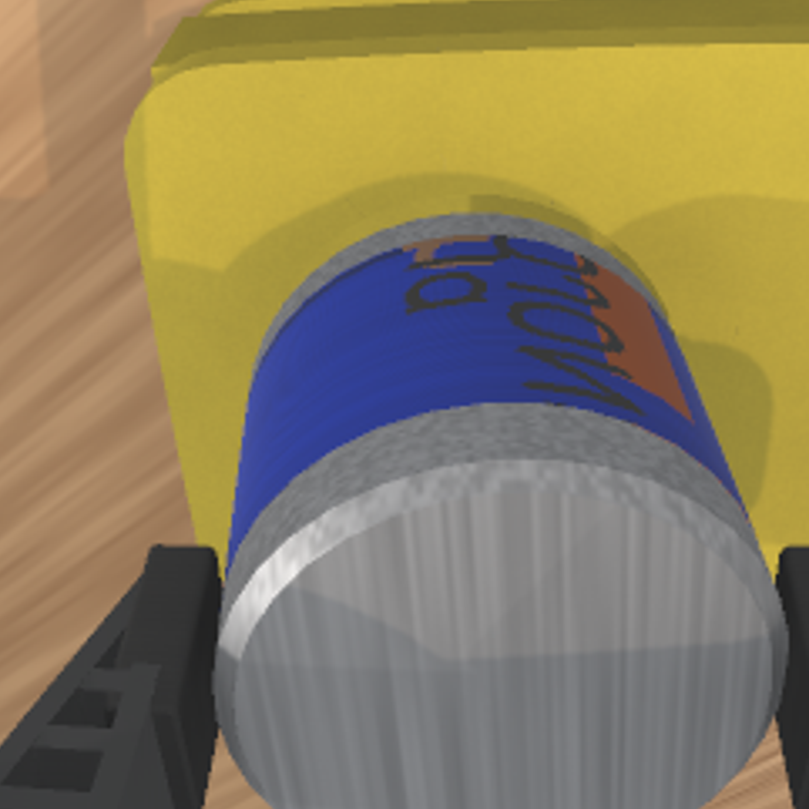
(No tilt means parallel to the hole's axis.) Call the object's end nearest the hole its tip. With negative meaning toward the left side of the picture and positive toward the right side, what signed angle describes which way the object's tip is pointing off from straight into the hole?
-4.8°

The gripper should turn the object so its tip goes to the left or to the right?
So the tip goes to the right.

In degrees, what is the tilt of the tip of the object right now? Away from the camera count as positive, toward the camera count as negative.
+2.8°

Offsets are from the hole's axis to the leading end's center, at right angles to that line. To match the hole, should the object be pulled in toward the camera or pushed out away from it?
Pushed out

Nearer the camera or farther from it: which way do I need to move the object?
Farther from it.

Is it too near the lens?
Yes
